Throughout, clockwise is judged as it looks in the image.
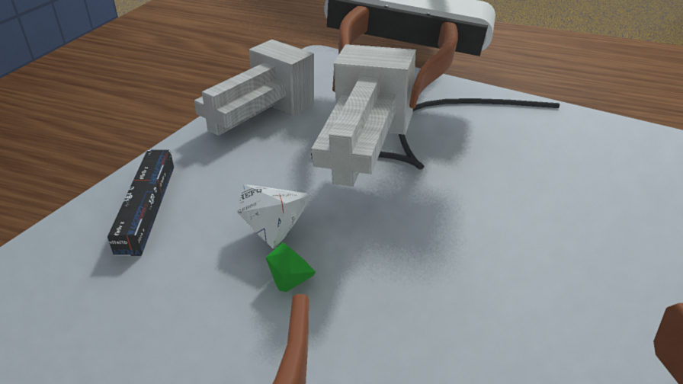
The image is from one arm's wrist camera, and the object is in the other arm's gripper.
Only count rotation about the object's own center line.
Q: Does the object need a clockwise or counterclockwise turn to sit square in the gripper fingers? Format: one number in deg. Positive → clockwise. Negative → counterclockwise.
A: 7
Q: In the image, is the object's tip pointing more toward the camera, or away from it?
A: Toward
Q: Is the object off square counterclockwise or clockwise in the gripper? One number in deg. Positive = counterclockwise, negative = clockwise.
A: 7
